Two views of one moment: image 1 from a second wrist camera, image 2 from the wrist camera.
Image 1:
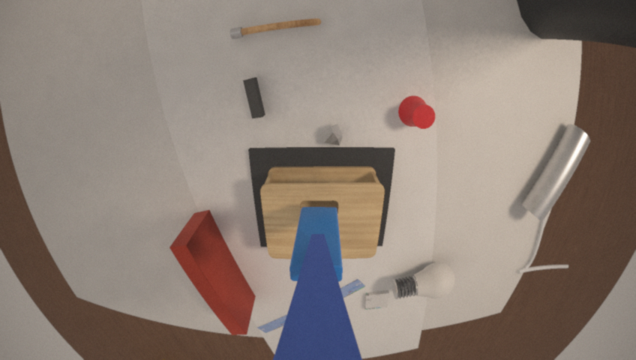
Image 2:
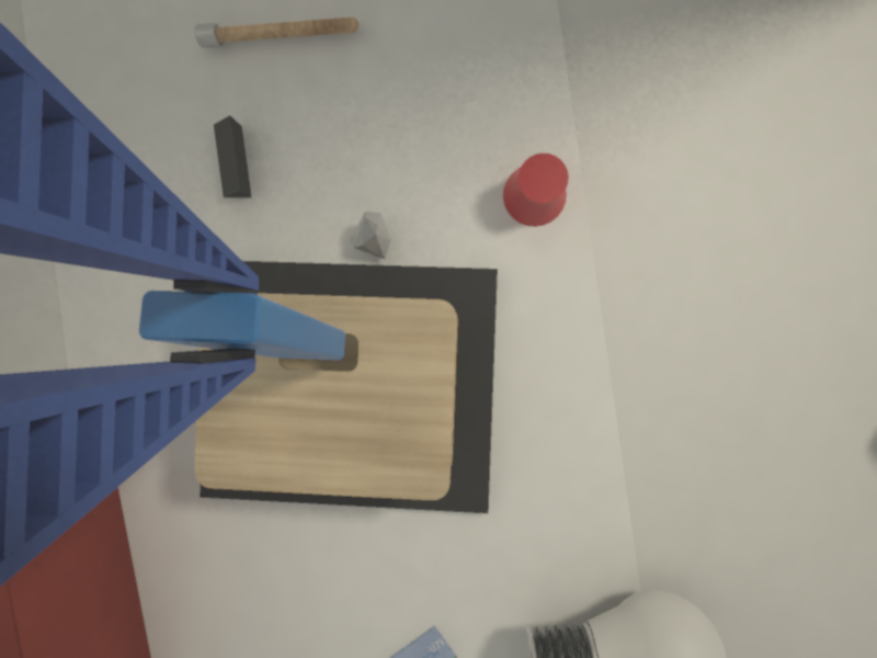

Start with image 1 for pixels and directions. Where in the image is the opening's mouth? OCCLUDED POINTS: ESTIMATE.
[319, 208]
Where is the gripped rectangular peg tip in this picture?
[319, 213]
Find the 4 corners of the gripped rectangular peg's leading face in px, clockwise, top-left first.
[302, 207], [336, 207], [335, 219], [302, 218]
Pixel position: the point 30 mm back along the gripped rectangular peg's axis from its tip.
[318, 232]
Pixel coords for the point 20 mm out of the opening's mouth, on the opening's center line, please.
[319, 222]
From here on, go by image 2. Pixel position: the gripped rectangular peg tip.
[307, 343]
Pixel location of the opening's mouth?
[318, 351]
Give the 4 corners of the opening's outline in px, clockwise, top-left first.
[279, 330], [359, 333], [357, 372], [277, 369]
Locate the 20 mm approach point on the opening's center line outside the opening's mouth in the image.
[301, 353]
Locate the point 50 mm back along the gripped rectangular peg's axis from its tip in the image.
[246, 328]
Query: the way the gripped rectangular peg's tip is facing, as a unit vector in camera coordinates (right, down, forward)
[0.07, 0.11, 0.99]
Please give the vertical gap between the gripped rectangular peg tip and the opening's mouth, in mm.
13 mm
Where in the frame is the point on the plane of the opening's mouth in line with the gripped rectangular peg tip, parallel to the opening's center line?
[318, 342]
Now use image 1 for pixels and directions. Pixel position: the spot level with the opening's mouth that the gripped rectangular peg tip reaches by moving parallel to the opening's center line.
[319, 205]
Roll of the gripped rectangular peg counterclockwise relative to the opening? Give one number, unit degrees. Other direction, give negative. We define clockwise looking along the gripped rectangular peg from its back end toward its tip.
0
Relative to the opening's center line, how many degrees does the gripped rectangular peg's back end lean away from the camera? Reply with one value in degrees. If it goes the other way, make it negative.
-6
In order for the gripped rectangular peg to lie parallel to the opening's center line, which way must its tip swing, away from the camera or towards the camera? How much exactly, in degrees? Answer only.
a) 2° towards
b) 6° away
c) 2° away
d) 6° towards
d
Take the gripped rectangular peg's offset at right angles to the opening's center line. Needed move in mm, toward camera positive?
-3 mm
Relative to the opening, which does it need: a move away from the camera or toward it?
away
